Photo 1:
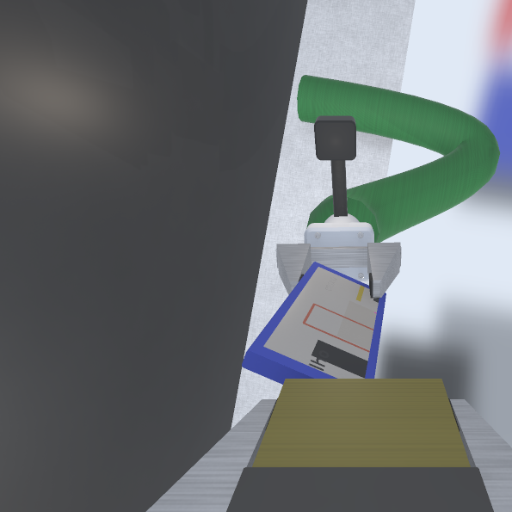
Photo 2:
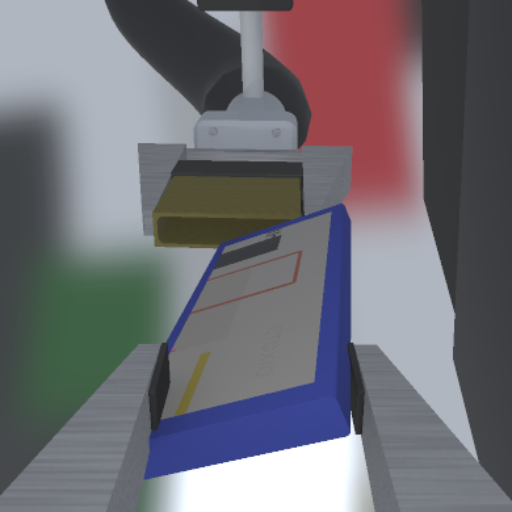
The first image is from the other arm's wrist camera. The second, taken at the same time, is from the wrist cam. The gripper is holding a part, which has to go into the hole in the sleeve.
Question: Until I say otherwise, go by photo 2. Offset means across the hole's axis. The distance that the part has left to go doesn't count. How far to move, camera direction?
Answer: 4.9 mm away from the camera.
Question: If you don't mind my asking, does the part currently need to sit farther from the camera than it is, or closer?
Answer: farther
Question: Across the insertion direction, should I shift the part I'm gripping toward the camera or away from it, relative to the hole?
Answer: I should shift it away from the camera.
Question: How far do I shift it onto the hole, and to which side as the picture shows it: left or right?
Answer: 22.1 mm to the left
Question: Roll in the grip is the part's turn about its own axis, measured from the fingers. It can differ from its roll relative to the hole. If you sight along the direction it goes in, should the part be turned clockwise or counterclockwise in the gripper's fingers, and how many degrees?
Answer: Clockwise, 23 degrees
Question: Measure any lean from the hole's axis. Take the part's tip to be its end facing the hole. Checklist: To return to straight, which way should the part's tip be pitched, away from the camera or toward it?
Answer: The tip should be pitched 2° toward the camera.
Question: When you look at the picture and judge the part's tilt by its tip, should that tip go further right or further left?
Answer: The tip should go further left.
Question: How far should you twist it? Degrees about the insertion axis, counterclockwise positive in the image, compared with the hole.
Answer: -23
